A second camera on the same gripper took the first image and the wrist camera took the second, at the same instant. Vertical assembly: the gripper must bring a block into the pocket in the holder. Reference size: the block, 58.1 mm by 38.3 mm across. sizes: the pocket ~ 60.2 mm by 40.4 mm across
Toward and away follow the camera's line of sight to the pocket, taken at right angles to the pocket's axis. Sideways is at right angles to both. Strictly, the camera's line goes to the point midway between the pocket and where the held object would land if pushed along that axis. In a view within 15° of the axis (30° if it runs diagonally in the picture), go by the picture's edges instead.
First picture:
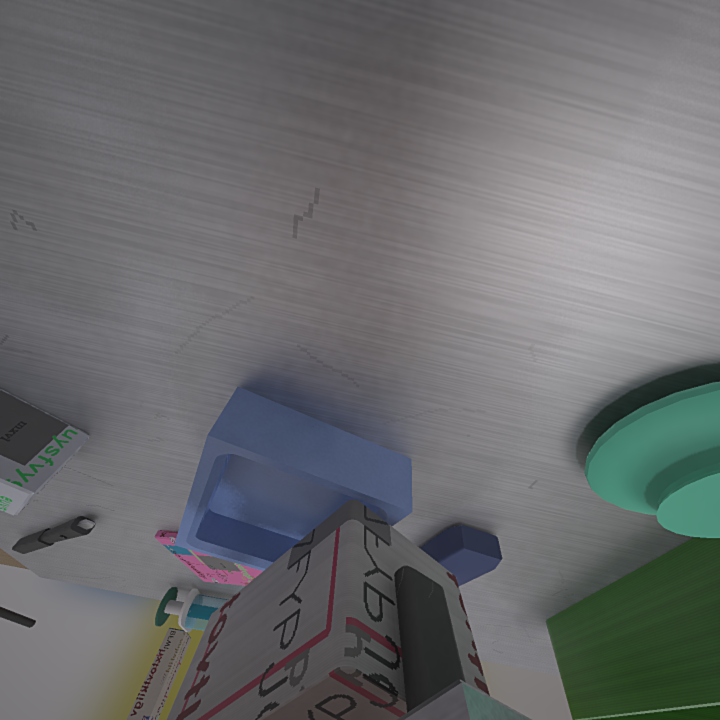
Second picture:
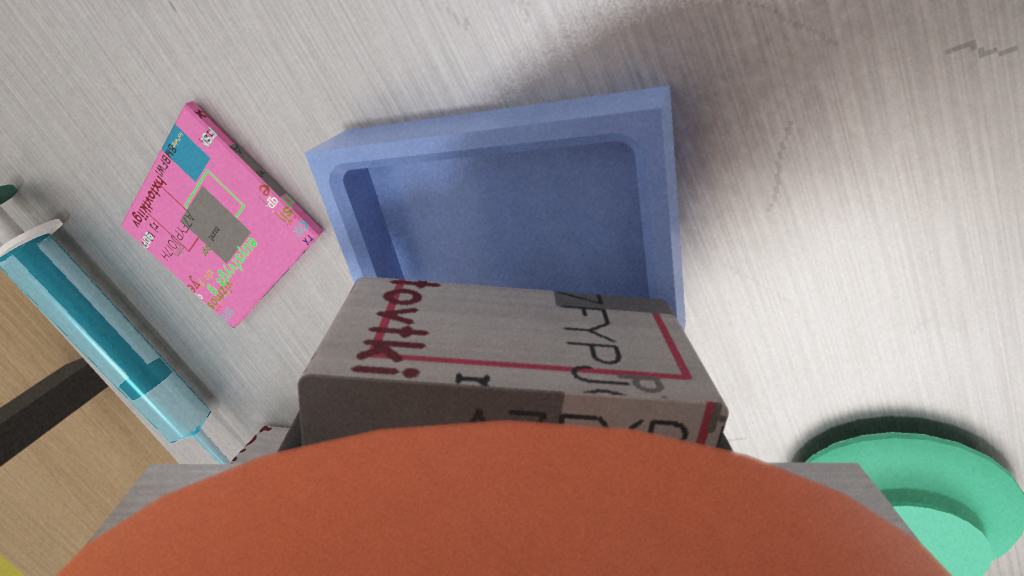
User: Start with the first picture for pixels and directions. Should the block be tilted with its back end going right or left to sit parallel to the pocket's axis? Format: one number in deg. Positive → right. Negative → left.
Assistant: -1
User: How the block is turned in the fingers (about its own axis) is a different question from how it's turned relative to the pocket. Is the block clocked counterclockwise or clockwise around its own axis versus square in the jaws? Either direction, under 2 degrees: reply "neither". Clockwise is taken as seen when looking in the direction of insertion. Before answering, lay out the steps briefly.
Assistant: Across its leading end, its midline runs from [274, 561] to [380, 631]
Square in the fingers, that would run from [270, 564] to [384, 628]
So it's rolled about 5° clockwise
Answer: Clockwise
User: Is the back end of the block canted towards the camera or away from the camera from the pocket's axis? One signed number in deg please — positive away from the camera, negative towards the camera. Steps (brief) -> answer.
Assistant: If it were straight, the block would be seen about 76° from end-on
It's seen about 56° from end-on
Its back end leans 76 - 56 = 20° towards the camera, so its leading end points away from the camera
Answer: -20
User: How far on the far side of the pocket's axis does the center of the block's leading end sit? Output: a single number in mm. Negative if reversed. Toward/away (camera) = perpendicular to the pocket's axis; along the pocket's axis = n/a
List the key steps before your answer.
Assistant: The first picture: leading end at [330, 598], pocket at [273, 531]
The second picture: leading end at [506, 375], pocket at [490, 257]
Let g be the gap along the axis, d the offset away from the first picture's camera, and s the offset to the right in the first picture
s ≈ 19.8 mm
In the first picture it looks 11.8 mm out along the axis: 0.93 g + 0.36 d - 0.04 s = 11.8
In the second picture it looks 16.0 mm across the axis (right is positive): -0.52 d + 0.86 s = 16.0
Solving: g = 12.8 mm, d = 2.0 mm
Answer: +2.0
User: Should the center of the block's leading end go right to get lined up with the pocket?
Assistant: No
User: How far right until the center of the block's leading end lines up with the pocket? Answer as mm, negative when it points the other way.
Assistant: -19.8
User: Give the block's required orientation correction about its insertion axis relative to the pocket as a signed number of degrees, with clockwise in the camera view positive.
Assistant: -16°
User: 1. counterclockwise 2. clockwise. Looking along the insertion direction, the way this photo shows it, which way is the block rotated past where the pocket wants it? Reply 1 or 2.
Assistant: 2
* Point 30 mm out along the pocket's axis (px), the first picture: [228, 671]
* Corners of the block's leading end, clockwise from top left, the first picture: [208, 616], [353, 495], [459, 578], [312, 676]
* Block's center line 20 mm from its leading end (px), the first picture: [320, 696]
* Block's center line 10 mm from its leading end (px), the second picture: [506, 406]
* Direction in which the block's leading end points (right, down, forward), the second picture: [-0.01, -0.42, 0.91]
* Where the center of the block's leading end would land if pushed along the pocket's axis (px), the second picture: [525, 337]
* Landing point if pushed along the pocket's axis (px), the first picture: [338, 547]
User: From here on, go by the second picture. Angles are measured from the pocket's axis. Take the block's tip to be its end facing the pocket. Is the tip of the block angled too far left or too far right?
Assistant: Too far left
